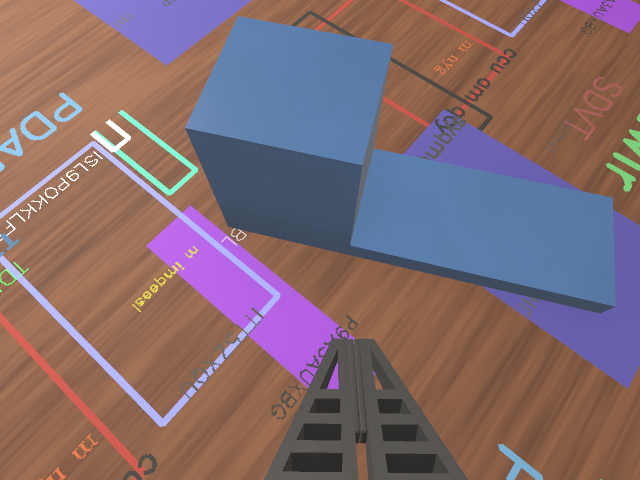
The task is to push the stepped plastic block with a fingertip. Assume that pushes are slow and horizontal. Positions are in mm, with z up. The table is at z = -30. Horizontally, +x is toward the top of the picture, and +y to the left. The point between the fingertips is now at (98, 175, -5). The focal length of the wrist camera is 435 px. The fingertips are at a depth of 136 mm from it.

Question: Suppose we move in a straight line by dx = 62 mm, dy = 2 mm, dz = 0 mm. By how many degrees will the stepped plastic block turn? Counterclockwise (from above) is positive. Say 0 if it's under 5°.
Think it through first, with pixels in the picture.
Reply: The push goes from (352, 344) to (341, 175).
In the picture, it goes mostly up.
The center of mass is at (343, 167).
The push's line passes through the center of mass.
Pushing up, through the center of mass, slides it with almost no turn.
Answer: 0

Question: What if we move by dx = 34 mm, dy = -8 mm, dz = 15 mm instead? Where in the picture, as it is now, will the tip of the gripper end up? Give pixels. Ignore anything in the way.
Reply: (379, 226)
